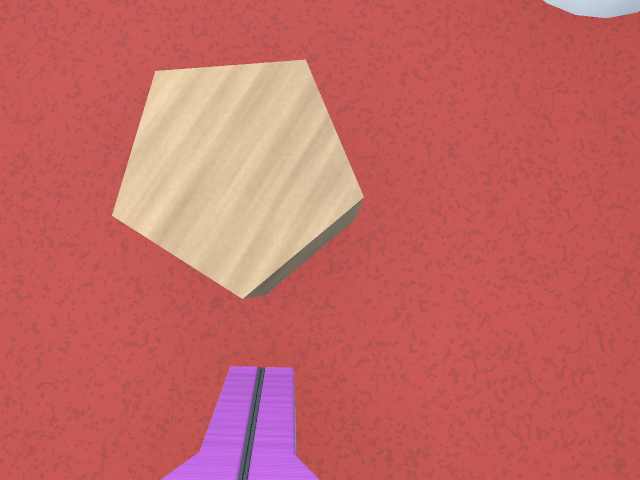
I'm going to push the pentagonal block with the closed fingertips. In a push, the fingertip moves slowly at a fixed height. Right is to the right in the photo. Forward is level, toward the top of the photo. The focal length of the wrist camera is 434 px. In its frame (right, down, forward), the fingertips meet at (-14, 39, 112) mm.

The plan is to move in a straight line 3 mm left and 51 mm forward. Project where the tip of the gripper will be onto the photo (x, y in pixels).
(254, 197)

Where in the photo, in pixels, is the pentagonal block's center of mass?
(249, 184)

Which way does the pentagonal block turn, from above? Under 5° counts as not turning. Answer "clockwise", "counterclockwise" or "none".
none
